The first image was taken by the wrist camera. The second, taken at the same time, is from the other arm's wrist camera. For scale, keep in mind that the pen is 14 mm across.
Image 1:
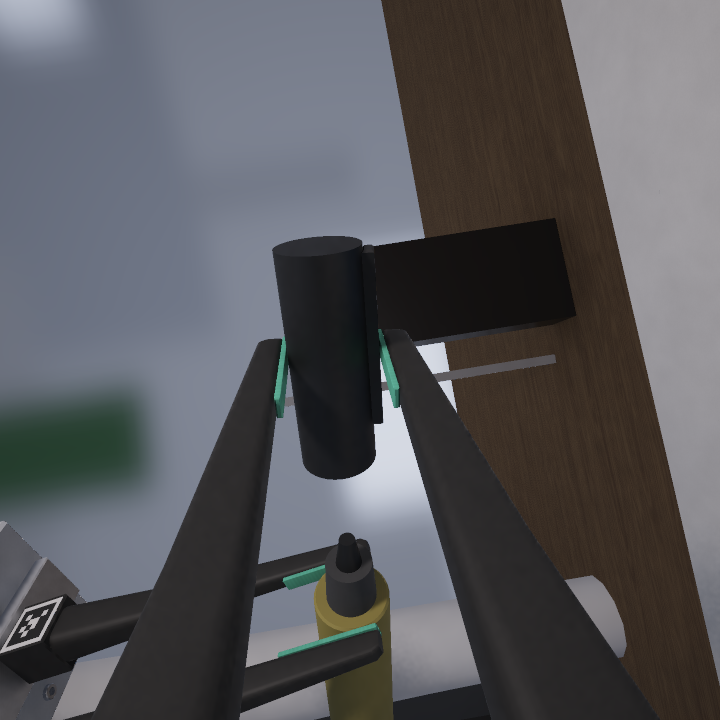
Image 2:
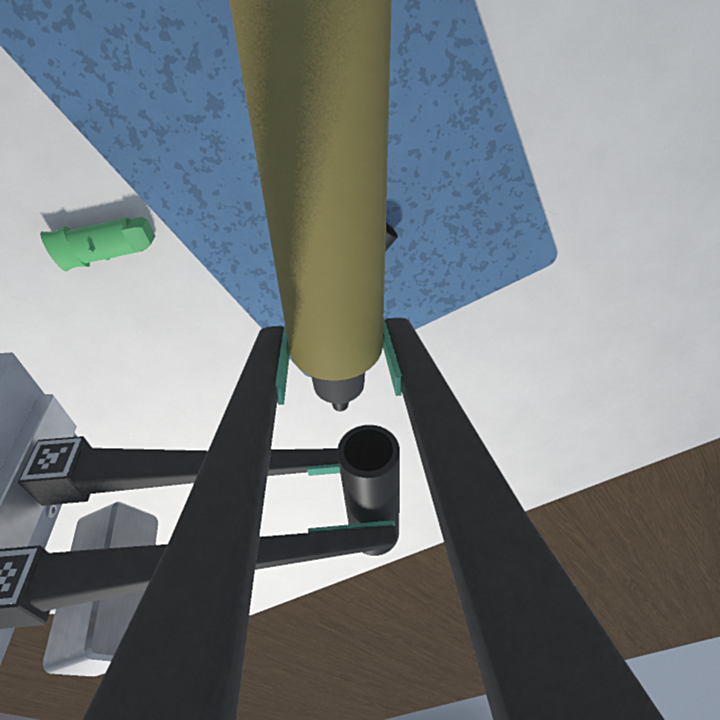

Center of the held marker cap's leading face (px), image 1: [339, 455]
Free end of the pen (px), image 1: [346, 539]
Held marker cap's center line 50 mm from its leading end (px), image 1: [318, 258]
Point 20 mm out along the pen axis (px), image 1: [341, 479]
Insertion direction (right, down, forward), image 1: [0.05, 0.89, 0.45]
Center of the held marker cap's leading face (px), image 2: [368, 449]
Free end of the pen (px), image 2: [340, 405]
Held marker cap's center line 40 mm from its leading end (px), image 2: [373, 514]
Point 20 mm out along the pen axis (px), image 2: [343, 448]
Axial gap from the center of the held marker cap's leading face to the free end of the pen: 21 mm
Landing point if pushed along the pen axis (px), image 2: [368, 403]
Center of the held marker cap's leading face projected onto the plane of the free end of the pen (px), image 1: [344, 517]
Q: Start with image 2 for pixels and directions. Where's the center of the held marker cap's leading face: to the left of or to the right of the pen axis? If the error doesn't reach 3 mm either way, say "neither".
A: Right
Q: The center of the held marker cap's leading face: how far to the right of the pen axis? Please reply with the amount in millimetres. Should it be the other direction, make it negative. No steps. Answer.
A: 7
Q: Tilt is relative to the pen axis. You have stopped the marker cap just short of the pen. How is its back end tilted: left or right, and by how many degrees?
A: Right, 2°
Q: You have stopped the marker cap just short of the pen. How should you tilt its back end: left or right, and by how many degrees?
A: Left, 2°
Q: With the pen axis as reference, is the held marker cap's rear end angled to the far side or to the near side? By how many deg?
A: Near side, 1°
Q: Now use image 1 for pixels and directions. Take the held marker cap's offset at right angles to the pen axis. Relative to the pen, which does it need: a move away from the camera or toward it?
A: toward
